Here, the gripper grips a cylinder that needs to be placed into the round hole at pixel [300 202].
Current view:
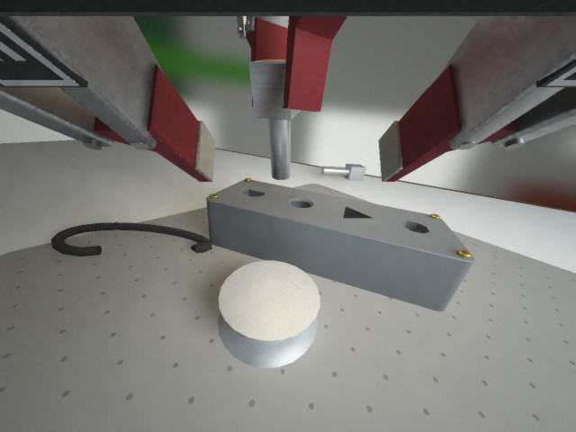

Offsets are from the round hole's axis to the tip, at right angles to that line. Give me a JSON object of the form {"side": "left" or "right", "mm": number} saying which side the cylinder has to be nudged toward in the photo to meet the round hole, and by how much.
{"side": "right", "mm": 17.6}
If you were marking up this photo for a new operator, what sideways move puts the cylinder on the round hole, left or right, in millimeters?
Right, 17.6 mm
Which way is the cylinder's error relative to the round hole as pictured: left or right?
Left
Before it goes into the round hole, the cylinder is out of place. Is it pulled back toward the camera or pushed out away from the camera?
Pushed out
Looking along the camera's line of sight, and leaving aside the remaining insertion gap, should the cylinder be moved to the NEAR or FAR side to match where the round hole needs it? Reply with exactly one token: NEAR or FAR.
NEAR
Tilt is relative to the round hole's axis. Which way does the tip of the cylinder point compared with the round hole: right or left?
Right
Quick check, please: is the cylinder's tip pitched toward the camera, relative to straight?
No
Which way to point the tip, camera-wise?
Toward the camera.
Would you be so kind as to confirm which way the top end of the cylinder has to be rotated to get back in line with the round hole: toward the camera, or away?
Away
